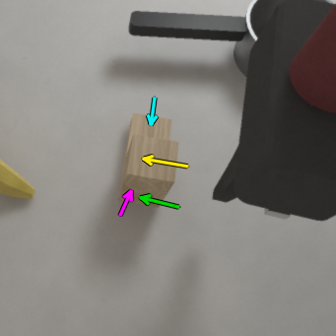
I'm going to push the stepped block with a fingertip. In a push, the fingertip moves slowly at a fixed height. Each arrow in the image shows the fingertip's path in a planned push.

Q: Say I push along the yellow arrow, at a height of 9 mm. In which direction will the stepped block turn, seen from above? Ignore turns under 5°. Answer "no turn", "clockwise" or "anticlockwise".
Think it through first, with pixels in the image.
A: The push goes from [187, 166] to [144, 158].
In the image, it goes mostly left.
The center of mass is at [146, 163]. Projected to the push's height, it's at [143, 170].
The push's line passes above the center of mass.
Pushing left, above the center of mass, turns it counterclockwise.
Answer: anticlockwise
